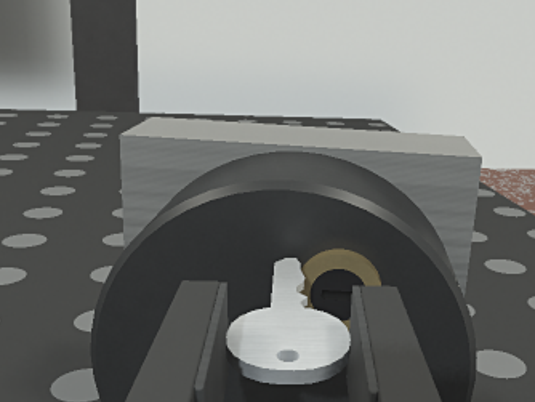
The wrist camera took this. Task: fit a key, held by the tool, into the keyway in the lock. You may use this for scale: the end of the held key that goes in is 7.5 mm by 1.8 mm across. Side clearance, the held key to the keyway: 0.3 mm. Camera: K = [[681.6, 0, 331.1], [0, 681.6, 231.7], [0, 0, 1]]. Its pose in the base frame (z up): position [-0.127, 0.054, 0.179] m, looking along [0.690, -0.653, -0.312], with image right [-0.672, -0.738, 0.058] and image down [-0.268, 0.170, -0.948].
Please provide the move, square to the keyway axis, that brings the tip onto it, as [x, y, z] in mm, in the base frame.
[-8.0, -8.3, -7.9]

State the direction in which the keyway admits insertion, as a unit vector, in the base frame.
[0.72, -0.69, 0.00]

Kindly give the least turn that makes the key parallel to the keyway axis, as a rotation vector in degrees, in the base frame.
[2, 2, -4]

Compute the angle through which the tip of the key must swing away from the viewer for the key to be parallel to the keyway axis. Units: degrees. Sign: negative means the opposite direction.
3.0

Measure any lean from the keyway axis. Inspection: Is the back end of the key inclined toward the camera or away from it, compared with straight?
The back end is inclined 3.0° away from the camera.

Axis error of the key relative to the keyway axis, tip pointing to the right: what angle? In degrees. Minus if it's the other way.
-4.4

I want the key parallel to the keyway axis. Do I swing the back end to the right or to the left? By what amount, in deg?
4.4 degrees left

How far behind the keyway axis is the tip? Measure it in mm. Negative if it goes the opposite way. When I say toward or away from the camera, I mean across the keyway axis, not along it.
-7.0

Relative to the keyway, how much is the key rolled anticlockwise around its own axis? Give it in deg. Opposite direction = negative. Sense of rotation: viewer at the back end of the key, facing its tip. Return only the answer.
0.4

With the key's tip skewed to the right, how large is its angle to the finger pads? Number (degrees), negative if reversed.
0.0
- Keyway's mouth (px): (338, 295)
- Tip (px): (291, 261)
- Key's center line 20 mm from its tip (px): (289, 301)
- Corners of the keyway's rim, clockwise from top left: (321, 289), (355, 291), (355, 301), (321, 298)
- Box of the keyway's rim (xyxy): [321, 289, 355, 301]
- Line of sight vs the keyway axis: 23.5 degrees
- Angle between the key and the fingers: 0.0 degrees
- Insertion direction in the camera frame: [0.03, -0.31, 0.95]
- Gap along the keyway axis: 0.3 mm
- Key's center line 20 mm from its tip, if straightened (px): (282, 295)
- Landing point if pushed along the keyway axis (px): (291, 261)
